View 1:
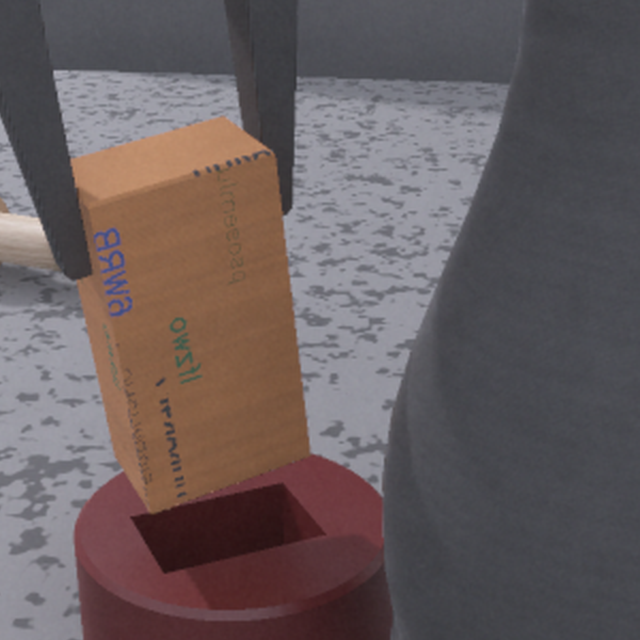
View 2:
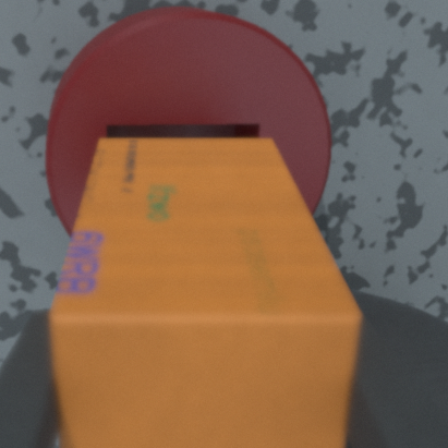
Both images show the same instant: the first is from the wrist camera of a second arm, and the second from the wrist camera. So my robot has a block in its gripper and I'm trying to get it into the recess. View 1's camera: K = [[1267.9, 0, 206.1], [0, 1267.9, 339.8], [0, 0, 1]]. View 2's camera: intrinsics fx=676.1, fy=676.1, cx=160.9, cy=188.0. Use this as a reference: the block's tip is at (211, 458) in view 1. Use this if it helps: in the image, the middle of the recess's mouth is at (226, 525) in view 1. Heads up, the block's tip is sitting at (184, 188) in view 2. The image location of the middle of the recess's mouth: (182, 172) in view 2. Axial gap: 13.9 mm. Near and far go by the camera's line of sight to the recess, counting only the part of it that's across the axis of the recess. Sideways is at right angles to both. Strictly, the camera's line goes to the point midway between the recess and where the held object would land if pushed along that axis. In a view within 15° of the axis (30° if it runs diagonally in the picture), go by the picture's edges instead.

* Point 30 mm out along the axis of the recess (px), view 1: (221, 377)
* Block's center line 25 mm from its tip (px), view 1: (191, 339)
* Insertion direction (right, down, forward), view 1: [0.04, 0.91, 0.41]
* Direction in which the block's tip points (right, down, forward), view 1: [0.14, 0.85, 0.51]
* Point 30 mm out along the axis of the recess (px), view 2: (214, 224)
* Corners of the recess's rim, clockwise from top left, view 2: (106, 124), (260, 123), (253, 217), (106, 221)
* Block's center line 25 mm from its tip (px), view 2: (190, 250)
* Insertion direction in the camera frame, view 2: [-0.14, -0.30, 0.94]
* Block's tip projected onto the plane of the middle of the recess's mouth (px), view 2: (173, 167)
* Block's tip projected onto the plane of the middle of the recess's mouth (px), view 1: (214, 525)
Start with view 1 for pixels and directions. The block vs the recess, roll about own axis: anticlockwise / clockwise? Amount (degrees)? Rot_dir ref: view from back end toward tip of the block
2° anticlockwise
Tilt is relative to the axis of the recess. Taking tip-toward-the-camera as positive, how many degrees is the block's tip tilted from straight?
-7 degrees
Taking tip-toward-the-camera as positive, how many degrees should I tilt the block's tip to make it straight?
7 degrees
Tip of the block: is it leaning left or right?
Right.
